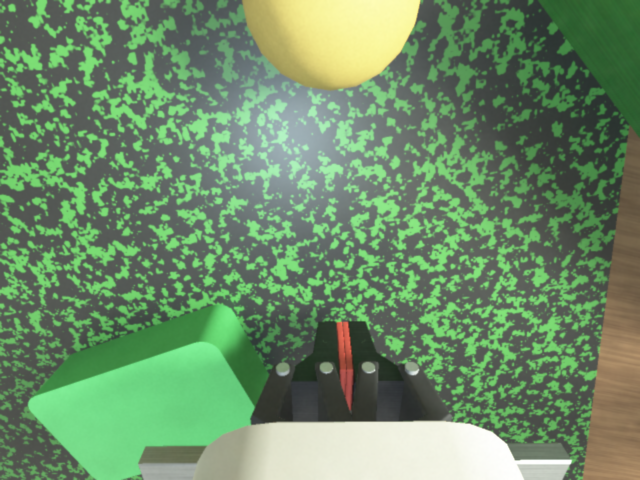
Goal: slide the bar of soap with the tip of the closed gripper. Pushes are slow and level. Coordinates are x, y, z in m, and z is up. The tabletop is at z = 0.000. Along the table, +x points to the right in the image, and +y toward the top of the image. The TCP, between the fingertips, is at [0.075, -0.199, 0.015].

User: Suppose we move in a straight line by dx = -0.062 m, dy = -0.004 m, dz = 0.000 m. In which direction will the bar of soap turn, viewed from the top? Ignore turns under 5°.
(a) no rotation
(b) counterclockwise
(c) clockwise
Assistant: b

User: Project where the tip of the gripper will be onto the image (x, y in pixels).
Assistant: [198, 348]

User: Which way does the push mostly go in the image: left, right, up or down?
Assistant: left

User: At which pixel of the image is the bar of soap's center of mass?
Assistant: [162, 395]

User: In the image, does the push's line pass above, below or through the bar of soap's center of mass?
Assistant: Above it

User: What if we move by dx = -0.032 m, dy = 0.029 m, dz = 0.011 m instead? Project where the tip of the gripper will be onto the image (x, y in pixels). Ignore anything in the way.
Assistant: [258, 297]

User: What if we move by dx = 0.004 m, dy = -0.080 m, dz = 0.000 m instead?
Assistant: [346, 466]
